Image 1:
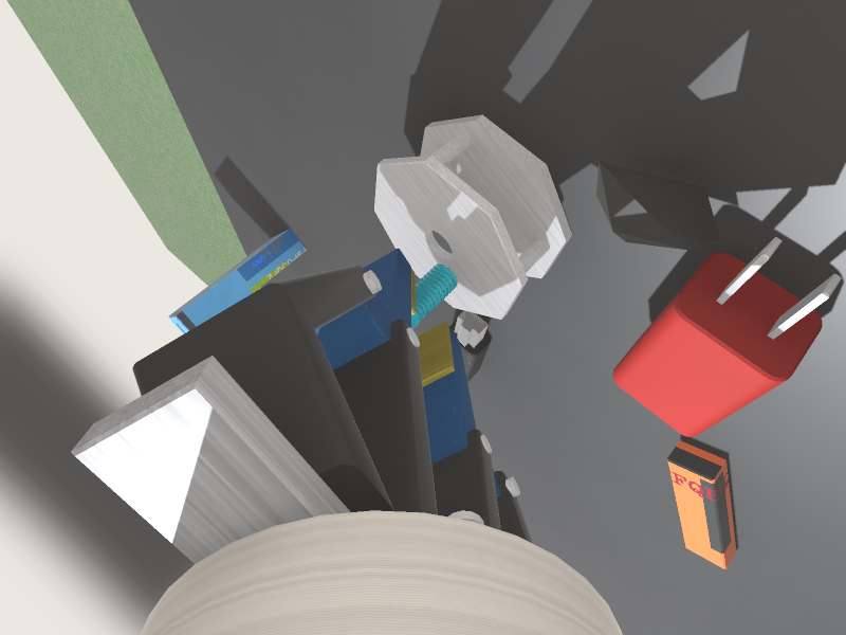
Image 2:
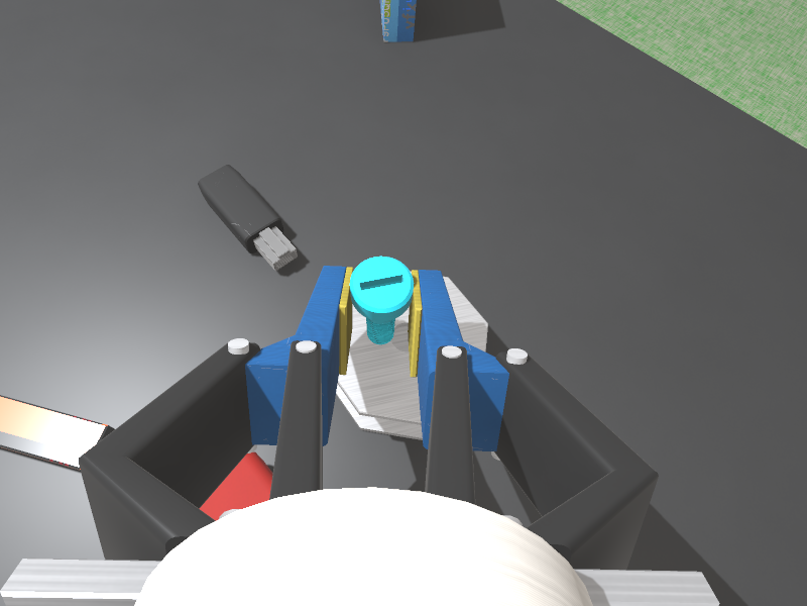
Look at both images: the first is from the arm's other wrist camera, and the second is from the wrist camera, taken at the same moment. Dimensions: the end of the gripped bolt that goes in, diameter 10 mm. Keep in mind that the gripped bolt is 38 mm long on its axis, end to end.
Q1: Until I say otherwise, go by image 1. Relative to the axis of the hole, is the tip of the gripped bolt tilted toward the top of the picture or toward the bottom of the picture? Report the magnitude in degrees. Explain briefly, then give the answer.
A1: Tip at (446, 275)
10 mm back along its center line: (426, 294)
If it were straight, that would be at (425, 294)
The difference has a component of 0.3 px toward the bottom of the picture
At about 3.18 px/mm, that's 0.3 / 3.18 = 0.1 mm
Its rear end leans asin(0.1 / 10) = 1° that way, so its tip points toward the top of the picture
=> up, 1 degree

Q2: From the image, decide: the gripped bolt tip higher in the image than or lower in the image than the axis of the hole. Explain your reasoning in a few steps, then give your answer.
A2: Tip at (446, 275), hole at (438, 245)
Gap along the axis ≈ 3.2 mm
Pushed straight in, it lands at (453, 269)
Its miss has a component of 27.7 px toward the bottom of the picture
Scale that way ≈ 3.13 px/mm
Offset = 27.7 / 3.13 = 8.8 mm
=> lower

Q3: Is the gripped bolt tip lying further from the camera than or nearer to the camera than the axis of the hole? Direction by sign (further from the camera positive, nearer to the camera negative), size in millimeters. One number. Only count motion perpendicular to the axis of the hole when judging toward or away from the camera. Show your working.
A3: Image 1: tip at (446, 275), hole at (438, 245)
Image 2: tip at (380, 332), hole at (406, 337)
Let g be the gap along the axis, d the offset away from image 1's camera, and s the offset downward in image 1
s ≈ 8.8 mm
In image 1 it looks 4.4 mm out along the axis: 0.88 g + 0.47 d - 0.01 s = 4.4
In image 2 it looks 0.2 mm out along the axis: 0.39 g + 0.81 d - 0.45 s = 0.2
Solving: g = 3.2 mm, d = 3.6 mm
=> +3.6

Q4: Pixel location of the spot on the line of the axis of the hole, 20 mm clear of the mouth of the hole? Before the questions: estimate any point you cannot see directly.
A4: (394, 284)

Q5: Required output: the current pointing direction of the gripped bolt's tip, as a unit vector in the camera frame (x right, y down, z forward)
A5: [0.66, -0.64, 0.38]

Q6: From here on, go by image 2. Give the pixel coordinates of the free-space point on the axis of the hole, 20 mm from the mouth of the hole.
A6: (410, 313)

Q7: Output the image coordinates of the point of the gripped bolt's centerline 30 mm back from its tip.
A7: (381, 295)

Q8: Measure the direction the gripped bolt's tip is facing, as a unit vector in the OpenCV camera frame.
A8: [-0.05, 0.43, 0.90]

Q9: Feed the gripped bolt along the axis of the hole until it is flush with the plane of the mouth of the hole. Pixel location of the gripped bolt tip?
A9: (380, 336)

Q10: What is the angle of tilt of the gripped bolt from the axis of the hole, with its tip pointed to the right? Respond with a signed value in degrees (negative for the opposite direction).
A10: 0
